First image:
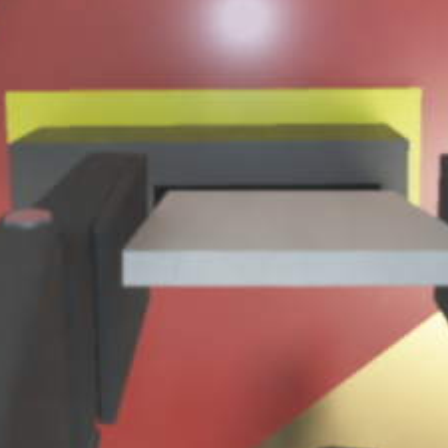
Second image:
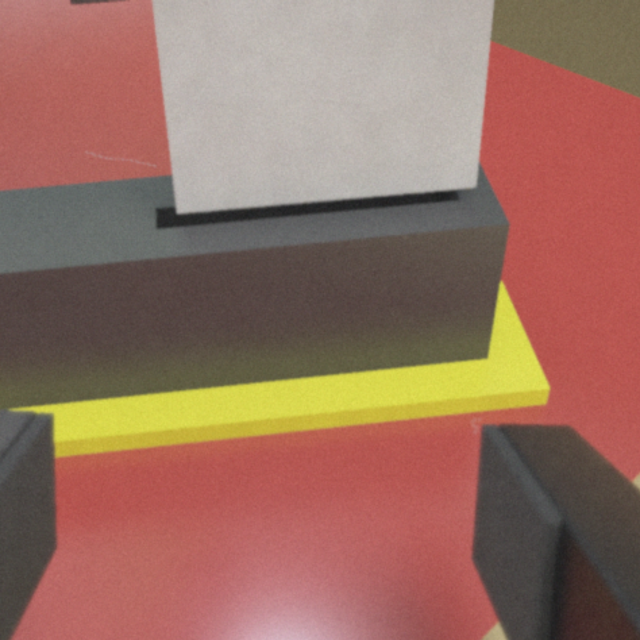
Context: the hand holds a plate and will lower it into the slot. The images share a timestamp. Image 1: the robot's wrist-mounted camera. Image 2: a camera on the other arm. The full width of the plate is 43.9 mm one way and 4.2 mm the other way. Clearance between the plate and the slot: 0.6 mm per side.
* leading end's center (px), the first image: x=281, y=201
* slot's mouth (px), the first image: x=267, y=197
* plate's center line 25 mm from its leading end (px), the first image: x=288, y=219
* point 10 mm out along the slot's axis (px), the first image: x=268, y=208
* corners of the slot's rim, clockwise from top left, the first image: x=153, y=185, x=380, y=183, x=380, y=209, x=153, y=211
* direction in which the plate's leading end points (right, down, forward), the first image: [0.00, -0.03, 1.00]
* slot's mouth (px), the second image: x=307, y=204
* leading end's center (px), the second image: x=325, y=194
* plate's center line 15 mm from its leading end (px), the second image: x=324, y=99
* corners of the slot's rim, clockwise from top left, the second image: x=155, y=208, x=451, y=180, x=460, y=200, x=156, y=229
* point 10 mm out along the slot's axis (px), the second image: x=306, y=146
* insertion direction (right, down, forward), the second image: [0.04, 0.74, 0.68]
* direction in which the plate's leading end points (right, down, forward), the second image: [0.04, 0.79, 0.61]
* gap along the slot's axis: 1.8 mm
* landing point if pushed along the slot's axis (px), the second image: x=325, y=204
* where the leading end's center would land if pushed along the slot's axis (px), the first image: x=280, y=199
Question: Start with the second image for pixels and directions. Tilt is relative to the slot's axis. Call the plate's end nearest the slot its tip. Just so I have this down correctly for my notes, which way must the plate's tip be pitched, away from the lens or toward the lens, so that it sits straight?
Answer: Away
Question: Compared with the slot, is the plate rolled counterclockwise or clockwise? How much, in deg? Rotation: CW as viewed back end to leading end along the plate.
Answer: 1° clockwise
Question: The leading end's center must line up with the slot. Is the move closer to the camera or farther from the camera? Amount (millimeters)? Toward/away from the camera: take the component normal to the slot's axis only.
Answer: 0.0 mm
